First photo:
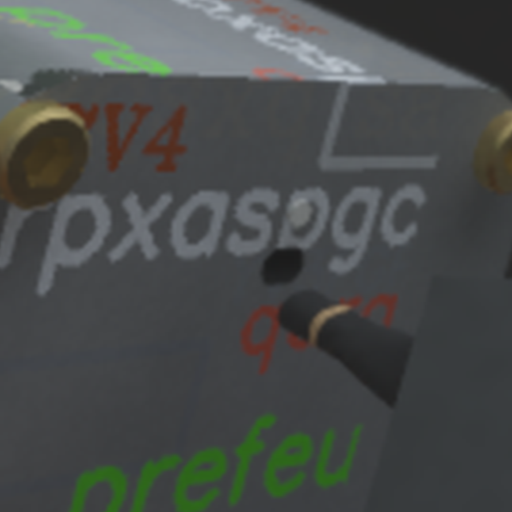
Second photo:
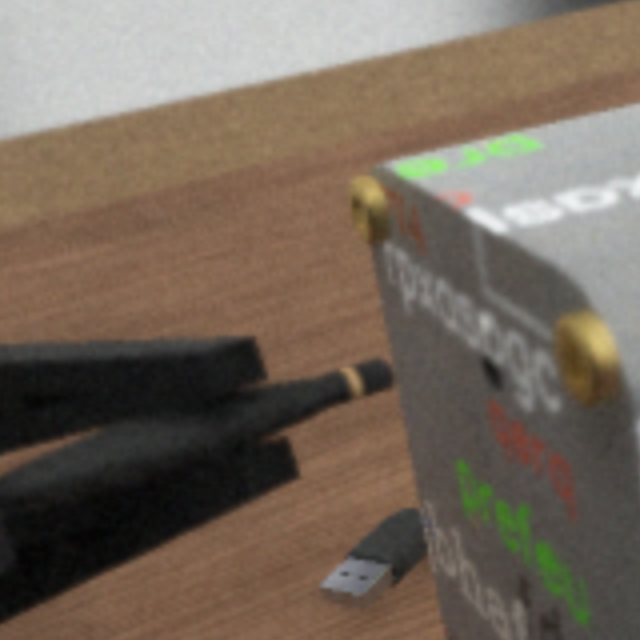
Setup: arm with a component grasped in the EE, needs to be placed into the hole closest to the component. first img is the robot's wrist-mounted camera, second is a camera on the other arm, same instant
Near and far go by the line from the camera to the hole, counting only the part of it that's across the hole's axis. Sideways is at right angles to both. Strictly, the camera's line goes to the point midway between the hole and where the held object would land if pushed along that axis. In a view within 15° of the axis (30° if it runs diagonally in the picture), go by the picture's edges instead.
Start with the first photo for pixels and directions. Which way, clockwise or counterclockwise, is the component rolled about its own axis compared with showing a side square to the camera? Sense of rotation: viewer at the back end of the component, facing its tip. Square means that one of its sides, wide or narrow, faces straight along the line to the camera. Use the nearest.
Counterclockwise
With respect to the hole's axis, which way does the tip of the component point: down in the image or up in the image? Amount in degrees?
1° down
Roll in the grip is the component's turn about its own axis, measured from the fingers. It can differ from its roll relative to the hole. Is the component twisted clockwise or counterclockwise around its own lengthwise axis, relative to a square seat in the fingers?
Clockwise
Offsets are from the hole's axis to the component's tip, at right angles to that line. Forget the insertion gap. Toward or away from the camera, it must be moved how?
Away from the camera
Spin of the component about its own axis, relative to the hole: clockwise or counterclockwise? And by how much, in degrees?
9° counterclockwise
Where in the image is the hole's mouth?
[282, 266]
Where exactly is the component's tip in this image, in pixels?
[297, 308]
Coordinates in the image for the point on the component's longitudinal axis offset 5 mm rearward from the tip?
[347, 335]
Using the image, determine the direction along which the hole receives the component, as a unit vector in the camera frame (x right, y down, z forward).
[-0.76, -0.29, 0.58]
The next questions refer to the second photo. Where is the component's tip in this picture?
[386, 372]
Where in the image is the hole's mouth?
[492, 373]
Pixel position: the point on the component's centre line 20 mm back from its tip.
[169, 440]
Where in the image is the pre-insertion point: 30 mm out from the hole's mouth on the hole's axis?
[159, 476]
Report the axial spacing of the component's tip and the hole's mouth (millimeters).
8
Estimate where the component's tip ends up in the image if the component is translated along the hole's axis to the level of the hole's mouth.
[466, 348]
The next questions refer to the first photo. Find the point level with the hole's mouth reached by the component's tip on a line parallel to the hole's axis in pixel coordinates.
[225, 265]
